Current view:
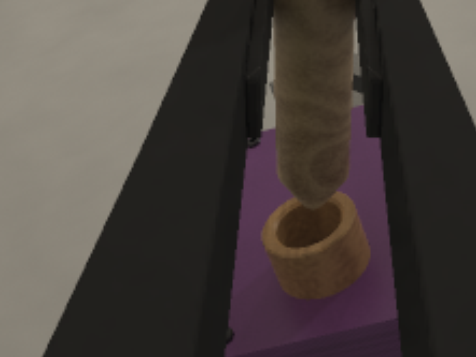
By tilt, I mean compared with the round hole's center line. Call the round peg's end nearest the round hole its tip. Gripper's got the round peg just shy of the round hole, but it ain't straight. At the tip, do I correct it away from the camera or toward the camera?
Toward
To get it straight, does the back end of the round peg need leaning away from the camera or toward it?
Away from the camera
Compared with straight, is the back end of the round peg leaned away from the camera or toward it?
Toward the camera
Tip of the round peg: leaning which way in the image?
Left
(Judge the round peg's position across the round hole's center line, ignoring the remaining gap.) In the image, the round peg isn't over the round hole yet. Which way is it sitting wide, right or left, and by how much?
Right, 2 mm
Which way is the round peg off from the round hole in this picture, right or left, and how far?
Right, 2 mm
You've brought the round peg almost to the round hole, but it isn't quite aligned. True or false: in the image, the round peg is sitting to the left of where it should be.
False
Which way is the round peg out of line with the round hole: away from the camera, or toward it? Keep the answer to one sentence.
It is out of line toward the camera.
